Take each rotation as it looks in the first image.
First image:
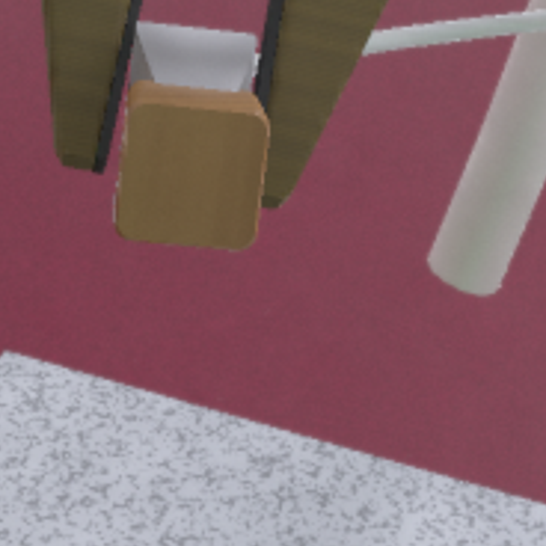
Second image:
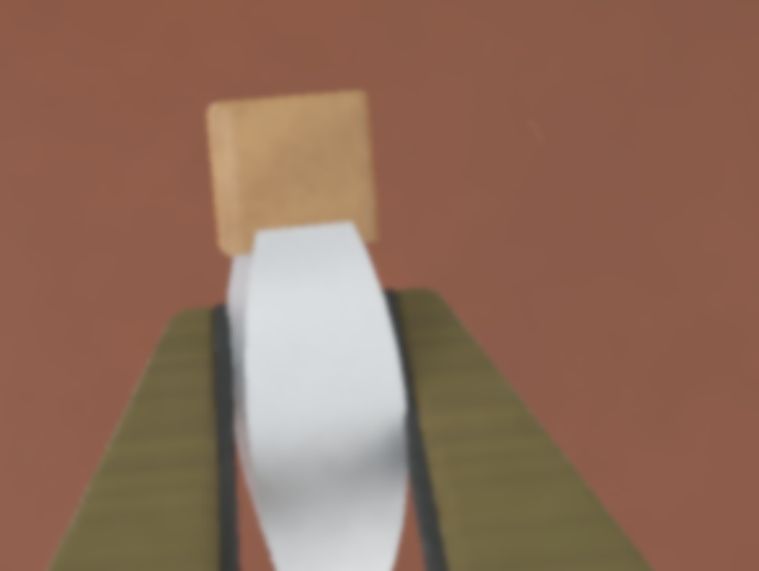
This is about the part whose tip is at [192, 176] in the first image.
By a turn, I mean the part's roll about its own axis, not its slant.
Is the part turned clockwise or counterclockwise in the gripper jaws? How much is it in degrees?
Counterclockwise, 6 degrees

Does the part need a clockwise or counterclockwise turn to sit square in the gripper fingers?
Clockwise
